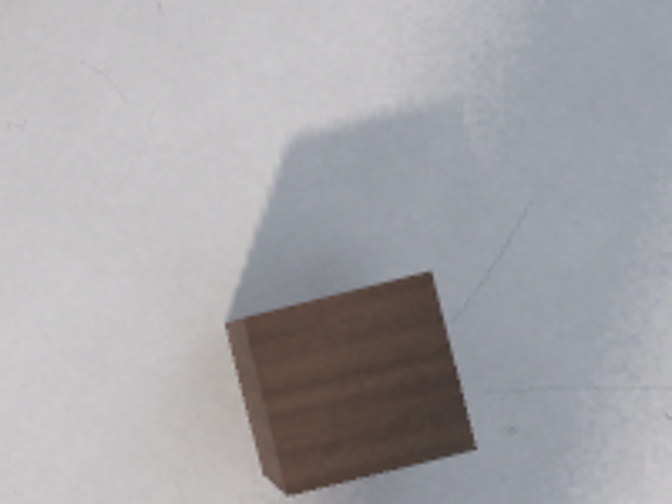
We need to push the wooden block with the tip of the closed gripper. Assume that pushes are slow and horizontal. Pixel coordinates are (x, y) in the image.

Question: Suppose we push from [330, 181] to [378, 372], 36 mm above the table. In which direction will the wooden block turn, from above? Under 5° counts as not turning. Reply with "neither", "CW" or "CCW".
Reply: CW
